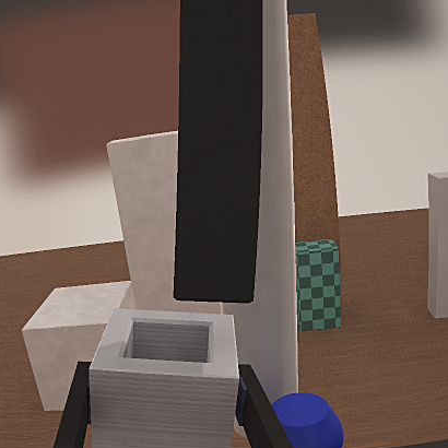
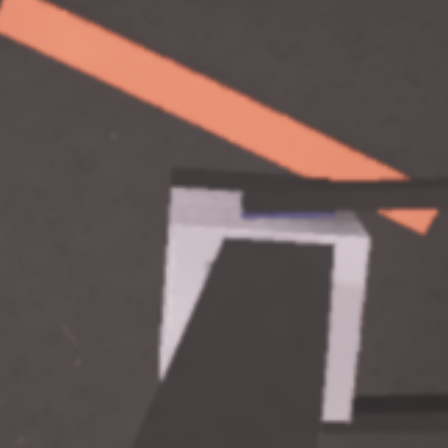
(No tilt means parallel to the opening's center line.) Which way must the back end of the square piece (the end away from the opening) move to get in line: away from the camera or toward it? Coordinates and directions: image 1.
Toward it
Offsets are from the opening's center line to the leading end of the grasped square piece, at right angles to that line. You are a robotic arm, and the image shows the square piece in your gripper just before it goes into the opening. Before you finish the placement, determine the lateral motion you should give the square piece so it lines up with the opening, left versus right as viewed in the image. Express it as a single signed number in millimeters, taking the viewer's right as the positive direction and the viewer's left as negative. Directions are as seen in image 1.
-10 mm
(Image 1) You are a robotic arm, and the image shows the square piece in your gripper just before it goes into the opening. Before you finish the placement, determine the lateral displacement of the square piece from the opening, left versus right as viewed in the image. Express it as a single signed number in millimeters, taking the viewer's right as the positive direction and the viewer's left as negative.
+10 mm
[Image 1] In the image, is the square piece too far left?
No
